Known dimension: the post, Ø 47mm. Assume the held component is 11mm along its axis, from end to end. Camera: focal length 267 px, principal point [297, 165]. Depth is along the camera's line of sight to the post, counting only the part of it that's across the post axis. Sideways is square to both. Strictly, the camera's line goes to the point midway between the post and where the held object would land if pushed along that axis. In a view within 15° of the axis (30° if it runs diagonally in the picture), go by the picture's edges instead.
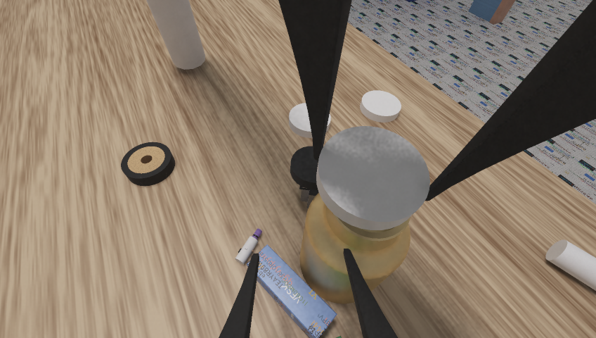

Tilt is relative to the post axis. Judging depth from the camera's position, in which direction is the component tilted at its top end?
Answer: Toward the camera's position
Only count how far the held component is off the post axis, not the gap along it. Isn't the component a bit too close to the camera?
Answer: Yes
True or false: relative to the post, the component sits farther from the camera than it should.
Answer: False
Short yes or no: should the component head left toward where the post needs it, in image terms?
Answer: No
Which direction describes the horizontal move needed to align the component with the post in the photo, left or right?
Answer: Right
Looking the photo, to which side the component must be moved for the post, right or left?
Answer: Right
